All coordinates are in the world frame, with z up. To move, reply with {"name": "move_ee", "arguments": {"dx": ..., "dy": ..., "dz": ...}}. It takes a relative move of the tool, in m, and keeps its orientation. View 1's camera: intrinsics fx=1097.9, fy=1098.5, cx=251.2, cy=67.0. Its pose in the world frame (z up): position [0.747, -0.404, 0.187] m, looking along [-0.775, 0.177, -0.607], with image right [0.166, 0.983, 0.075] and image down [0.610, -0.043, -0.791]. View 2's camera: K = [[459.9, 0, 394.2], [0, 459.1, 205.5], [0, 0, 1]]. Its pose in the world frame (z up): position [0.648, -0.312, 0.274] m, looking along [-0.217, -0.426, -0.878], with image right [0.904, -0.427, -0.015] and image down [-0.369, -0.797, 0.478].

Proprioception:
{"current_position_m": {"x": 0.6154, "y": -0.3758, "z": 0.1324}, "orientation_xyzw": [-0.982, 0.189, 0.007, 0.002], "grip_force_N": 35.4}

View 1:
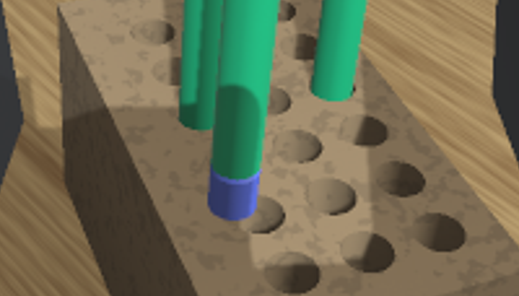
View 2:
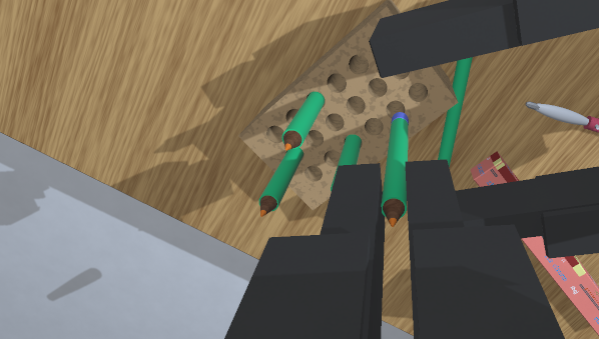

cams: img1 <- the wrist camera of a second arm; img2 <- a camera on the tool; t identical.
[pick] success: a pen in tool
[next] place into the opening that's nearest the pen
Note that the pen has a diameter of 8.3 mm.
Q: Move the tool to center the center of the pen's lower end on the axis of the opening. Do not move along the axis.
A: {"name": "move_ee", "arguments": {"dx": -0.0002, "dy": 0.0048, "dz": 0.0000}}
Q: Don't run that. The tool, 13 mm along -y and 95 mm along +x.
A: {"name": "move_ee", "arguments": {"dx": 0.0950, "dy": -0.0130, "dz": 0.0000}}
